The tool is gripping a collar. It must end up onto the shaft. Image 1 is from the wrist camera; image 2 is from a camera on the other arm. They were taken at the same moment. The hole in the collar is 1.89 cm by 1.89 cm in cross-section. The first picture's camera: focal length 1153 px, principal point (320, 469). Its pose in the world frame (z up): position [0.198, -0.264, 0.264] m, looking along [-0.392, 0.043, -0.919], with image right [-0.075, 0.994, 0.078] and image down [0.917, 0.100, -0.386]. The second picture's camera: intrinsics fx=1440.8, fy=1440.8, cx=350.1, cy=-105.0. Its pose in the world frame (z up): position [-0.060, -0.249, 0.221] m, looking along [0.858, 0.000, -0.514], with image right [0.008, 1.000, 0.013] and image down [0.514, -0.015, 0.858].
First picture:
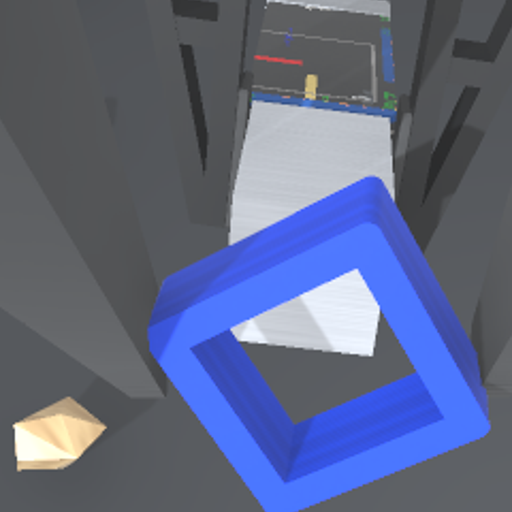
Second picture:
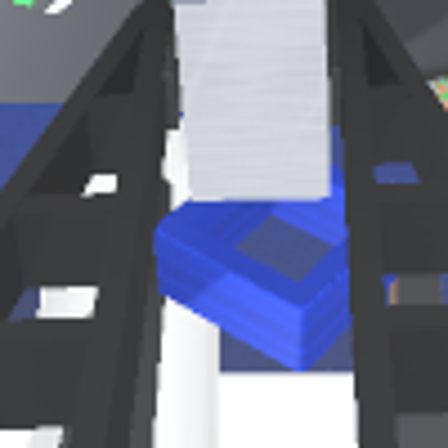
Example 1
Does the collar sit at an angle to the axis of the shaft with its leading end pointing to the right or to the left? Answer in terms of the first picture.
Right
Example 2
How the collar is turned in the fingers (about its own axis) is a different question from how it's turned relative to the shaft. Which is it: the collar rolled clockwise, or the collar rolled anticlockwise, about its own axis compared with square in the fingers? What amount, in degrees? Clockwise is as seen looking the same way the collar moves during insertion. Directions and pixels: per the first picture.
Anticlockwise, 29.3°
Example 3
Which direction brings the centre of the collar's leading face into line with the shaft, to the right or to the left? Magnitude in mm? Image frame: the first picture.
Left, 2.6 mm
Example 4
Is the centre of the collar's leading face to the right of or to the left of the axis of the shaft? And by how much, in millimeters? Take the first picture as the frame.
Right, 2.6 mm
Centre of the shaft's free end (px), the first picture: (305, 279)
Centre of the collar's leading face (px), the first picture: (326, 327)
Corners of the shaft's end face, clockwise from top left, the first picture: (232, 196), (395, 216), (372, 356), (221, 338)
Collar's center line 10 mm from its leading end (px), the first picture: (319, 376)
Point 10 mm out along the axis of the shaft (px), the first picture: (302, 322)
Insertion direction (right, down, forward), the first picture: [0.03, -0.60, 0.80]
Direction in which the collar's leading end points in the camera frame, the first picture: [0.07, -0.59, 0.80]
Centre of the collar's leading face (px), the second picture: (284, 214)
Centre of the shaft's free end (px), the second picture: (262, 155)
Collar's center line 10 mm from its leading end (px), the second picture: (283, 268)
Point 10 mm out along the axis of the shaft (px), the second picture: (265, 211)
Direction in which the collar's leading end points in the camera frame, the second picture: [0.03, -0.88, -0.48]
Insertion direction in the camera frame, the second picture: [-0.01, -0.88, -0.48]
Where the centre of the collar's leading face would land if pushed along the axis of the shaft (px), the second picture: (281, 154)
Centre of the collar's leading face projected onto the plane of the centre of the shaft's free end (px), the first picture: (328, 282)
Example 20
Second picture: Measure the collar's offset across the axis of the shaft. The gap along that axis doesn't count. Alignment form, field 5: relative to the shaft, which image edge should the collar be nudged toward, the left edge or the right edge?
Left edge
